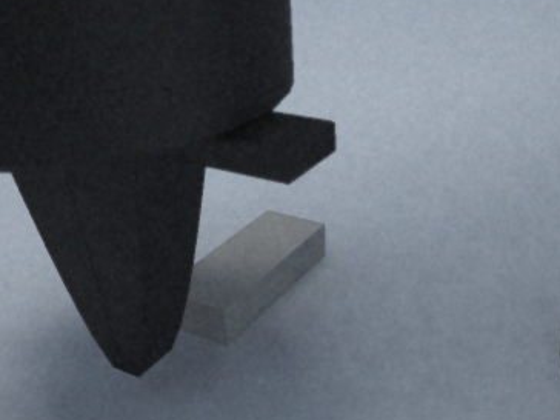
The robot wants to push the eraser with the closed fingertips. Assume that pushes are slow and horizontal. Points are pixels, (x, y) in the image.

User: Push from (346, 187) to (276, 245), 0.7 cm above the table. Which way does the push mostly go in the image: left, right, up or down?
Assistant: left

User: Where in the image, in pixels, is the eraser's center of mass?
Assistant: (249, 271)

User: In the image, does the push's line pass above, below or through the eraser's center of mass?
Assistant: Through it

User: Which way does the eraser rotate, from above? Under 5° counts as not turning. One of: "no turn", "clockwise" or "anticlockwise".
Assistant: no turn
